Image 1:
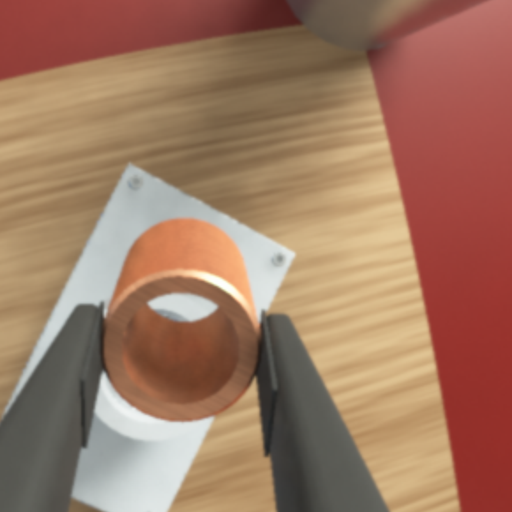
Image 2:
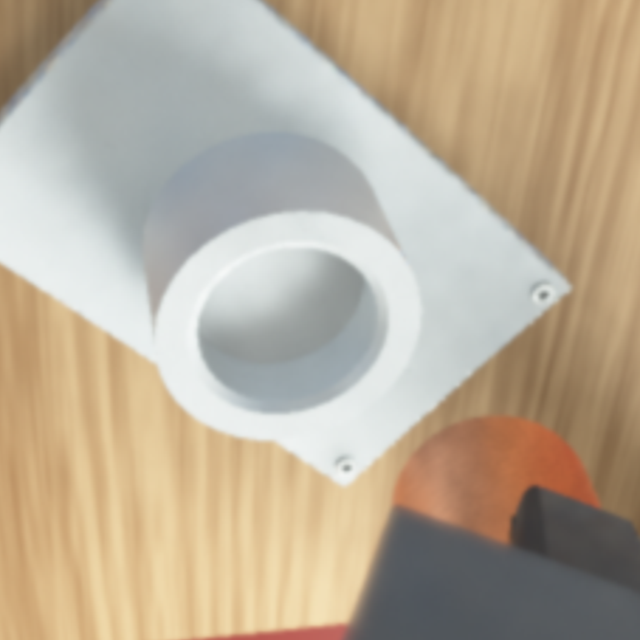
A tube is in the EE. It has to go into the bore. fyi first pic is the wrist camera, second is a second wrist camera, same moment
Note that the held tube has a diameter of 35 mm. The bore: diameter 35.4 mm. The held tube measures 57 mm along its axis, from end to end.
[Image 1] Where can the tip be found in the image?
[184, 279]
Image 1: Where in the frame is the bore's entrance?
[155, 366]
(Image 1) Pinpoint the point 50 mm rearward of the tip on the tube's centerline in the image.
[181, 338]
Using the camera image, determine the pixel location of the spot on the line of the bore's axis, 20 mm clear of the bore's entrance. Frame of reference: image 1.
[164, 372]
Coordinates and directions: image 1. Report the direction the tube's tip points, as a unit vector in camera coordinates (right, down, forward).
[-0.02, -0.38, 0.93]
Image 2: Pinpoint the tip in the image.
[492, 509]
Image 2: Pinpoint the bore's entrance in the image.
[289, 331]
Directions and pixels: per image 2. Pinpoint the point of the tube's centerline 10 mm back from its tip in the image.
[498, 535]
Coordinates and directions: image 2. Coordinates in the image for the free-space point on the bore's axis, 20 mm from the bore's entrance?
[307, 390]
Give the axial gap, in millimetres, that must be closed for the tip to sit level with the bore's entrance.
47.3 mm
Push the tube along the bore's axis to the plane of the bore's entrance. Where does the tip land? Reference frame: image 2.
[426, 359]
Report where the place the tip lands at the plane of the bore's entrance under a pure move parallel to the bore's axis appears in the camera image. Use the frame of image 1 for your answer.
[157, 280]
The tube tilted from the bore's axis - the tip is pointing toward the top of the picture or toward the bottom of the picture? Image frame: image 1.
up
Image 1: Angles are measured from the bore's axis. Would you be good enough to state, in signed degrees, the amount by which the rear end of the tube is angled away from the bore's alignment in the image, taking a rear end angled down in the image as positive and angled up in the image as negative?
+16°
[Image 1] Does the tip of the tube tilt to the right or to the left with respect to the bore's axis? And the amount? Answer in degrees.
right, 11 degrees
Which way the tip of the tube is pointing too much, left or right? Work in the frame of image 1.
It points too much to the right.
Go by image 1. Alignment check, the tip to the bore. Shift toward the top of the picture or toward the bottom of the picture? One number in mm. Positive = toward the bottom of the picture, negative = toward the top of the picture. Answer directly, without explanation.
29.2
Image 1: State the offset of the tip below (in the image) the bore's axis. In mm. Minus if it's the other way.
-29.2
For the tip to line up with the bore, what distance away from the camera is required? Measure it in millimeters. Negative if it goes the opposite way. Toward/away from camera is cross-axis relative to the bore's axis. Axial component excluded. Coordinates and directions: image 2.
-17.9
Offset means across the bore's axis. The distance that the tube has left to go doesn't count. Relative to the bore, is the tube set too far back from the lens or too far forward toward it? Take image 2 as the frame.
Too far back from the lens, 17.9 mm.
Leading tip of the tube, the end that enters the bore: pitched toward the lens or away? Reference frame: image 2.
Away
